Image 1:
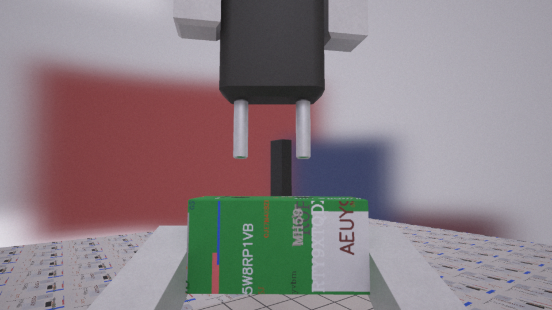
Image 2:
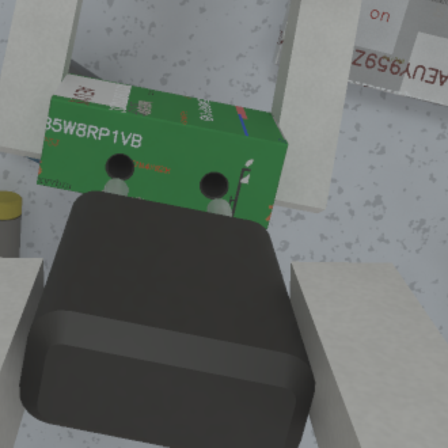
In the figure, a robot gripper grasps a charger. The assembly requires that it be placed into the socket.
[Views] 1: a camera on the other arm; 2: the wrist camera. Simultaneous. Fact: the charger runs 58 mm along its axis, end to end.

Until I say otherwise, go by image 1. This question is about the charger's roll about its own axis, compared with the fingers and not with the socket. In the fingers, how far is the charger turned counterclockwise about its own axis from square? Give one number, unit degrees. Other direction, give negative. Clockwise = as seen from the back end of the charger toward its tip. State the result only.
-11
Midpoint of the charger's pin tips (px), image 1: [271, 158]
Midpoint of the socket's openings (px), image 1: [272, 197]
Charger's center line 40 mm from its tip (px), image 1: [272, 31]
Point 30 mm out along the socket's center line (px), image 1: [272, 99]
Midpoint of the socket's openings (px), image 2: [167, 176]
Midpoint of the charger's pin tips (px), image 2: [167, 198]
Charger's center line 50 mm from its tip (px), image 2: [165, 359]
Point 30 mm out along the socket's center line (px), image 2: [166, 241]
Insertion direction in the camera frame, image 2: [0.05, -0.22, 0.98]
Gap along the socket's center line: 11.6 mm
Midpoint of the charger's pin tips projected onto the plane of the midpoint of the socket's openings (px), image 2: [167, 176]
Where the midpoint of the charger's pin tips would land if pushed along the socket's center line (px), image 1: [271, 197]
